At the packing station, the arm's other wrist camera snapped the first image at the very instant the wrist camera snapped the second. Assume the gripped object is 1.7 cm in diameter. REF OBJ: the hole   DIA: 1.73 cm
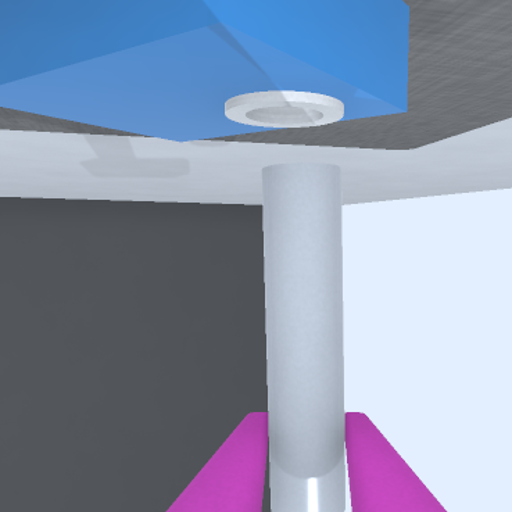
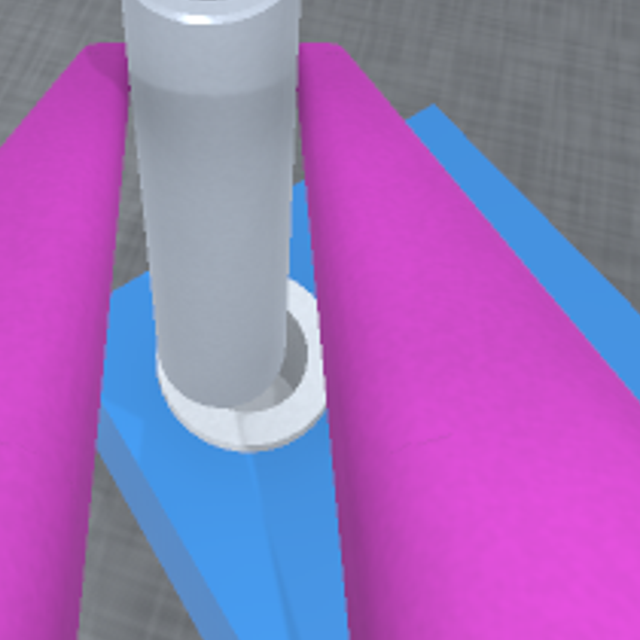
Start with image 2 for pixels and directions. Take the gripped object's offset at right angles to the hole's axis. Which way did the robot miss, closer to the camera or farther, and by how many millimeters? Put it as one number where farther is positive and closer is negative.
-5.2 mm
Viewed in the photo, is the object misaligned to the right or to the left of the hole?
Left
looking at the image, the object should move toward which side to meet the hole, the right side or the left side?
the right side
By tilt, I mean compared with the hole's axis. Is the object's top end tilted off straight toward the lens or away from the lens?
Toward the lens, 1.8 degrees.
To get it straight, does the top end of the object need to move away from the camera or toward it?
Away
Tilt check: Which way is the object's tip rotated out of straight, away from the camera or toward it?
The tip is rotated 1.8° away from the camera.
